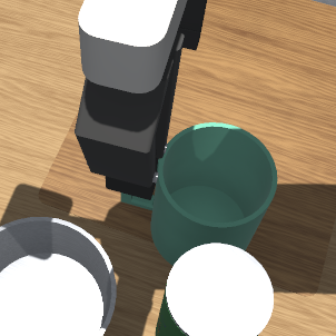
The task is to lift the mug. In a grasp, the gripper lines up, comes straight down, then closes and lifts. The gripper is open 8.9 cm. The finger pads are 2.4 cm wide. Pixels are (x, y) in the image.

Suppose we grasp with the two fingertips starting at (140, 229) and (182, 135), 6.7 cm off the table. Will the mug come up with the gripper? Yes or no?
Yes
